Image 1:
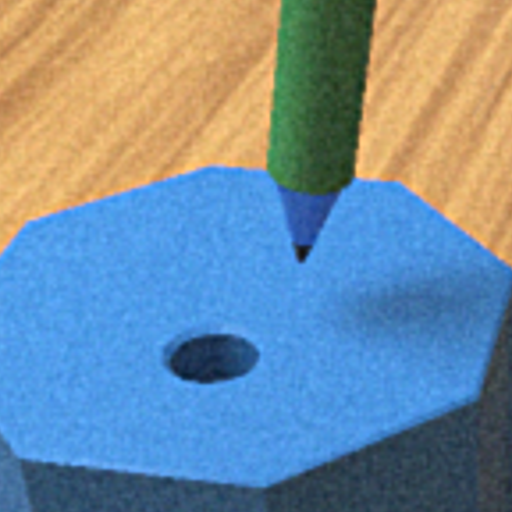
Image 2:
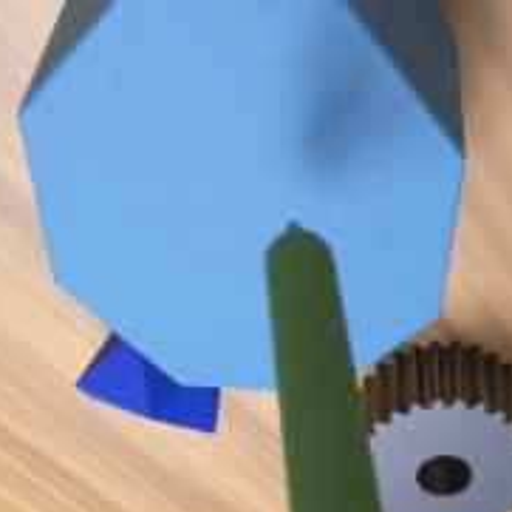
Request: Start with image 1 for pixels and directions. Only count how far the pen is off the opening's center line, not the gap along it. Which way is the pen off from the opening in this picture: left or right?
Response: right
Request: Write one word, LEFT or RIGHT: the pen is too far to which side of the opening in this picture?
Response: RIGHT
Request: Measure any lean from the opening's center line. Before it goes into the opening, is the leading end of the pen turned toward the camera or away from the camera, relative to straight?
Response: away
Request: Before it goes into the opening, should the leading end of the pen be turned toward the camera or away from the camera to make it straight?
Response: toward
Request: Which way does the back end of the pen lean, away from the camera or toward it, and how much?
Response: Toward the camera, 4.0 degrees.
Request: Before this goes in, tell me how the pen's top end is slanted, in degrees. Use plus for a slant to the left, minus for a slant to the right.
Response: -8.5°
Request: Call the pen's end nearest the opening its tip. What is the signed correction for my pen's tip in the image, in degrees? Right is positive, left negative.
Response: 8.5°
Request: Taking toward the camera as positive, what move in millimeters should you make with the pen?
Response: 6 mm
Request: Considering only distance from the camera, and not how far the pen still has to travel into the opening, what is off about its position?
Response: It is too far from the camera
